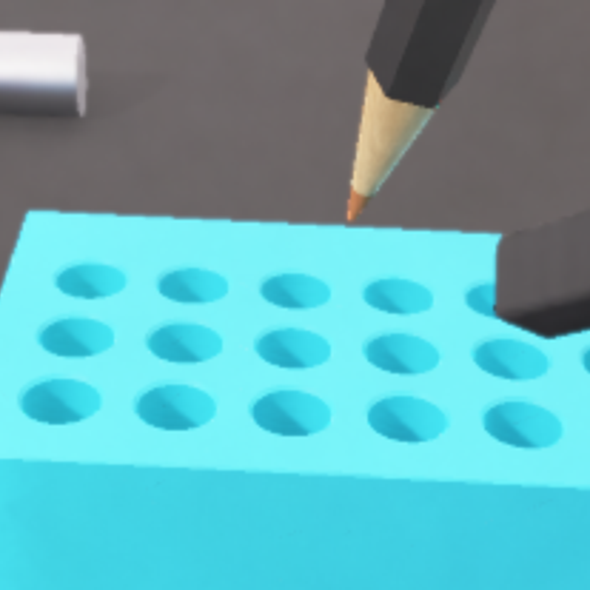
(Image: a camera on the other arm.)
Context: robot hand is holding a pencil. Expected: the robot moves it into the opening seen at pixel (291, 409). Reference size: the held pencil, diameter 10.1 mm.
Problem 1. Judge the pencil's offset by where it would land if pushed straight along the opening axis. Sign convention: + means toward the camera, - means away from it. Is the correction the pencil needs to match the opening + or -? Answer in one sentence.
The correction is -.
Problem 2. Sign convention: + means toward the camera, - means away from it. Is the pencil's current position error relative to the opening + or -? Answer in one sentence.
The error is +.
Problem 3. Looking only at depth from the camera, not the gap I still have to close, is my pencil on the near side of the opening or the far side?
It's on the near side.
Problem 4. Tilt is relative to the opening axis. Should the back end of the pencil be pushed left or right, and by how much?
Left, 12°
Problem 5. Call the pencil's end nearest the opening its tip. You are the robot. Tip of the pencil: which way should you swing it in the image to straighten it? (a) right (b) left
a
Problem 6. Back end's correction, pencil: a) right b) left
b
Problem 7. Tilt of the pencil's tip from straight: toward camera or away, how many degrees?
Away, 22°
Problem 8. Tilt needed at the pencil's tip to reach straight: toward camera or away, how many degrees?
Toward, 22°
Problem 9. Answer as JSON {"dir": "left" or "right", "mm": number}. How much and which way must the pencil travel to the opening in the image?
{"dir": "left", "mm": 5.6}
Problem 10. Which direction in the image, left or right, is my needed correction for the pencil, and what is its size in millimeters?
Left, 5.6 mm
